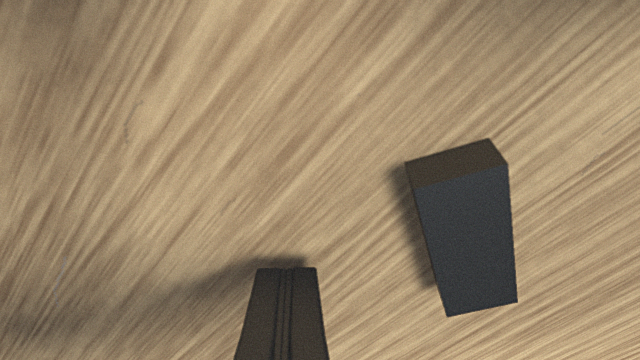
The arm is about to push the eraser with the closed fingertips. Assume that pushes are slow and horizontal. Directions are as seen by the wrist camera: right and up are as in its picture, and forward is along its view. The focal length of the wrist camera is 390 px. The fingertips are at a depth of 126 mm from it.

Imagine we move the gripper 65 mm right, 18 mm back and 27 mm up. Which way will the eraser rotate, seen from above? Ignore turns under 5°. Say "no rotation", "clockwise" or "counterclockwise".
clockwise
